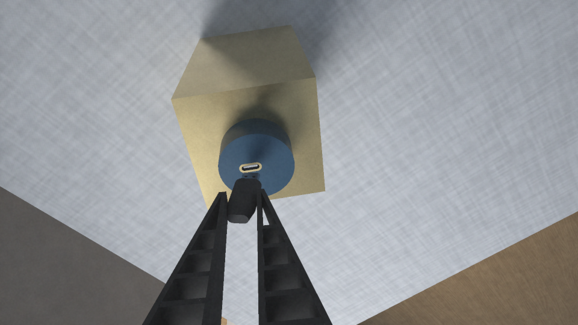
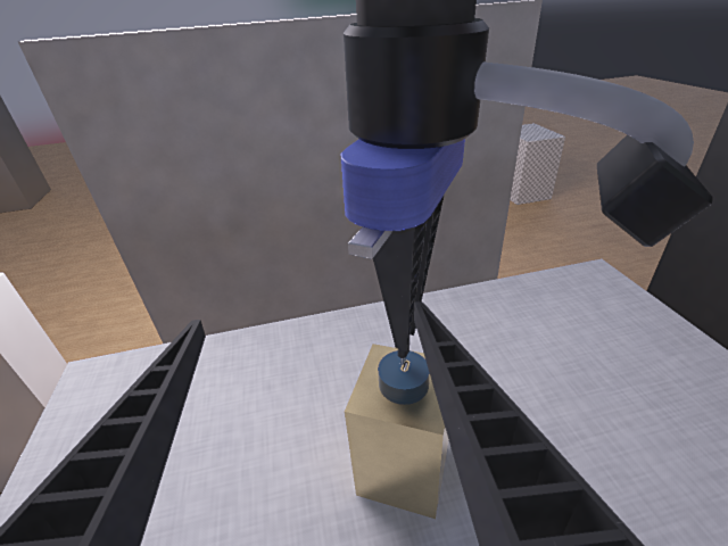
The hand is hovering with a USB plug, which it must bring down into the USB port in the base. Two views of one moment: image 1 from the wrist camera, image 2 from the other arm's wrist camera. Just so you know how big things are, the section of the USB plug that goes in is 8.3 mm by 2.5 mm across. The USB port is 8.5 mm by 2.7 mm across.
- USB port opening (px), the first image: (250, 167)
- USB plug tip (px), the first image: (251, 174)
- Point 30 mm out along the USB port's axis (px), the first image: (250, 209)
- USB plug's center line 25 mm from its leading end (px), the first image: (240, 211)
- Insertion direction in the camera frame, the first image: [-0.10, -0.54, 0.83]
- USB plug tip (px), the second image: (403, 362)
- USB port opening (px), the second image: (405, 365)
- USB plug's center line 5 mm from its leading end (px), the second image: (403, 356)
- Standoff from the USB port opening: 3 mm
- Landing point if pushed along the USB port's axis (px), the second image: (403, 365)
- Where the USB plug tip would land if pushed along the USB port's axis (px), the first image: (251, 170)
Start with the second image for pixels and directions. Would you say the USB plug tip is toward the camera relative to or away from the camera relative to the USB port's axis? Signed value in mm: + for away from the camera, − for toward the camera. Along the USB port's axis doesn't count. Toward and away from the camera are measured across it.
0
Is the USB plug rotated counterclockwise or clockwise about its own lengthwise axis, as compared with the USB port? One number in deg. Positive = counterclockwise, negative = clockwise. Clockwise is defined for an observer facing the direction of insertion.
-5
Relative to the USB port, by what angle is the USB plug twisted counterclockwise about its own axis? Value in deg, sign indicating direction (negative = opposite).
-5
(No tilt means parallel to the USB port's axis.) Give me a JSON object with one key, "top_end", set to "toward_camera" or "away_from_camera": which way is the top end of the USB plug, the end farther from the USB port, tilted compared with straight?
{"top_end": "away_from_camera"}
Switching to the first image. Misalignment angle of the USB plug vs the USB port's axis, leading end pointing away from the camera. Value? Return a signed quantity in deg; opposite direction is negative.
-3
